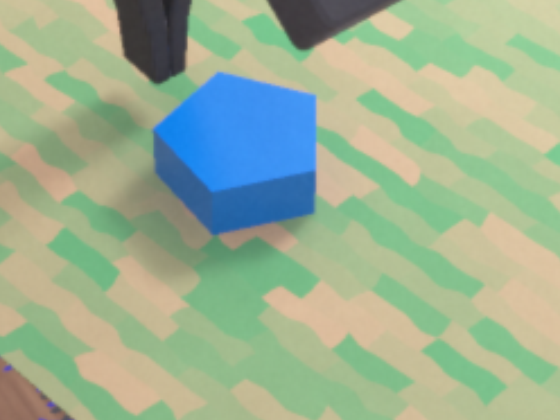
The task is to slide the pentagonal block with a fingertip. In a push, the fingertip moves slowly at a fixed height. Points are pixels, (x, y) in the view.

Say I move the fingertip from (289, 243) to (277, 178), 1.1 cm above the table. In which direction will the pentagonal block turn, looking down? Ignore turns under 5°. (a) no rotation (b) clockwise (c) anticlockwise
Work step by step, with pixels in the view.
In the view, it goes mostly up.
The center of mass is at (243, 152).
The push's line passes right of the center of mass.
Pushing up, right of the center of mass, turns it counterclockwise.
Answer: c
